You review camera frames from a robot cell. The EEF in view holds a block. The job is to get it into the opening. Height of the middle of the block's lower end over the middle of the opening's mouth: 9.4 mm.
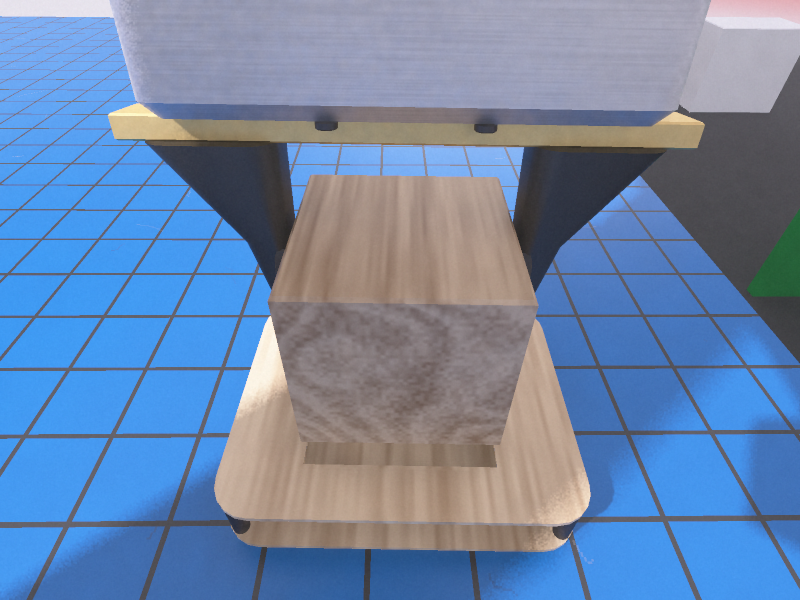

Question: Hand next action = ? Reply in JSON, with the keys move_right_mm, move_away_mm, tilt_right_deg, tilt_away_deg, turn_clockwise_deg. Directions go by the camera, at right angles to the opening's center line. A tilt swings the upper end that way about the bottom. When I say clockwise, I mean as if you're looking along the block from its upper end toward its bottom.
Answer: {"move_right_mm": 0.1, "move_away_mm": -0.1, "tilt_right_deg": 0, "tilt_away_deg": 0, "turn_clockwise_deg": 0}
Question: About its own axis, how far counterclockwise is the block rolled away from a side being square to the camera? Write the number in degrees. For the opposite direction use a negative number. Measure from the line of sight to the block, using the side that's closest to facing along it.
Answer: 0
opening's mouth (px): (401, 386)
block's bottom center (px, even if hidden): (401, 368)
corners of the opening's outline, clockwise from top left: (327, 325), (476, 328), (497, 466), (303, 462)
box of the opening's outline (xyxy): [303, 325, 497, 466]
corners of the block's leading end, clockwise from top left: (328, 310), (475, 312), (496, 443), (304, 440)
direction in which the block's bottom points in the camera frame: [-0.01, 0.75, 0.66]
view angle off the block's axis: 40°
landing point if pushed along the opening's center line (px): (401, 386)
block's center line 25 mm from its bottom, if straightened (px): (402, 313)
